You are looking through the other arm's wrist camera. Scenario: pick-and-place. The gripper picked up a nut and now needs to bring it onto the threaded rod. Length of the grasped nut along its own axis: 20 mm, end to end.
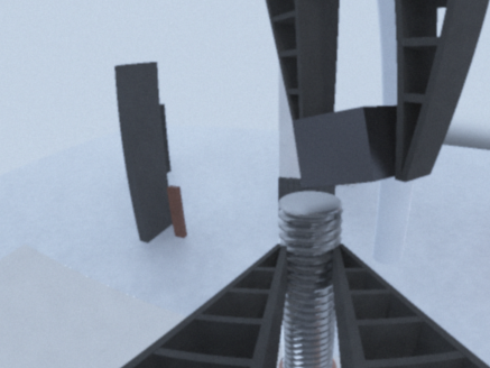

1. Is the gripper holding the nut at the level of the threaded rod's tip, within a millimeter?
no
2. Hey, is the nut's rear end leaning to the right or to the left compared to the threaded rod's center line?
left
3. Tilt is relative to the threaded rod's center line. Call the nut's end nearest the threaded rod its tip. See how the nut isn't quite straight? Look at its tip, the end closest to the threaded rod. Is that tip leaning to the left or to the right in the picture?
Right
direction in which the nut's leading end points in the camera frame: [0.15, 0.99, 0.06]
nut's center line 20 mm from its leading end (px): [349, 117]
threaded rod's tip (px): [310, 200]
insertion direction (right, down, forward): [0.00, 0.96, 0.27]
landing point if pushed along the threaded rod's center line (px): [357, 207]
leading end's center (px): [358, 176]
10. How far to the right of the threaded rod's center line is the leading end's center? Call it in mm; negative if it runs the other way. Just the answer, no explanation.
16
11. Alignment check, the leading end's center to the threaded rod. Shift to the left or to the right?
left
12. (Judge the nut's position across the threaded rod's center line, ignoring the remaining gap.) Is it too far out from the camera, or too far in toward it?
Too far in toward the camera, 5 mm.
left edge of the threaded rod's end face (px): [280, 199]
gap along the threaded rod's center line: 11 mm
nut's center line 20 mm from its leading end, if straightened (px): [361, 116]
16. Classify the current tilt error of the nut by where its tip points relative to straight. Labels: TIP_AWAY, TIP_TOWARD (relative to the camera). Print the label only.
TIP_TOWARD
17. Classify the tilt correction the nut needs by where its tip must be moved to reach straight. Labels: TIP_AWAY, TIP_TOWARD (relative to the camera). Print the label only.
TIP_AWAY
